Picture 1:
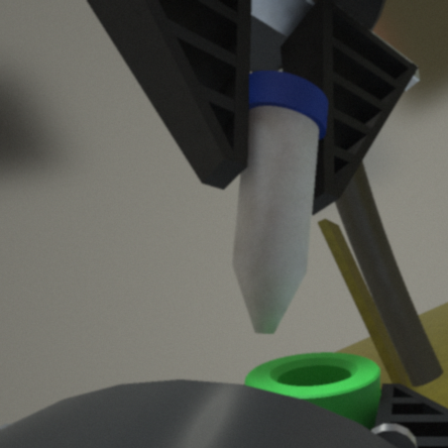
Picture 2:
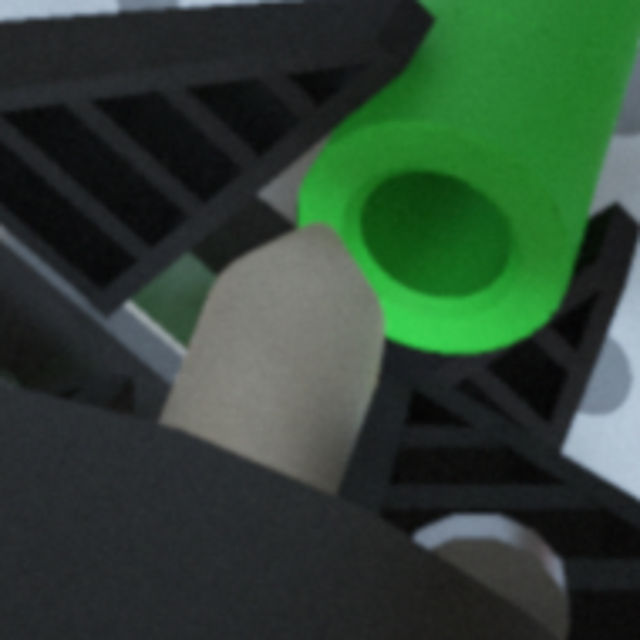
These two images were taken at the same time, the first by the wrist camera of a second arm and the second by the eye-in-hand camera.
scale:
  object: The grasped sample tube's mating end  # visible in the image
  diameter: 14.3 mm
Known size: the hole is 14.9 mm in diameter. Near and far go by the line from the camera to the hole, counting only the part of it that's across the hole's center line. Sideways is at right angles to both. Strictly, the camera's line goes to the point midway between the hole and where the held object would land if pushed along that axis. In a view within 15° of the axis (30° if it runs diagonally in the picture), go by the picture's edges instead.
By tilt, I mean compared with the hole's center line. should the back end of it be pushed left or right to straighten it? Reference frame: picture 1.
left

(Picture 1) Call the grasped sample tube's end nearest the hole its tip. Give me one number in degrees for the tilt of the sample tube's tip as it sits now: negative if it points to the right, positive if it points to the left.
+7°
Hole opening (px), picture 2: [430, 245]
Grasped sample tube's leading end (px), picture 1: [264, 333]
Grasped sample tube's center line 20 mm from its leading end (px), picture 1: [273, 233]
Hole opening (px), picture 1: [314, 370]

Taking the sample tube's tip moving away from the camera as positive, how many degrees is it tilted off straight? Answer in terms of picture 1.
-11°
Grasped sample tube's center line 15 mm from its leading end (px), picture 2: [291, 338]
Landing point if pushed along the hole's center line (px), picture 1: [266, 373]
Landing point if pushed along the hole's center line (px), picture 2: [348, 187]
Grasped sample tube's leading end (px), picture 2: [318, 239]
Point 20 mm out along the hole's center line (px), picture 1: [311, 273]
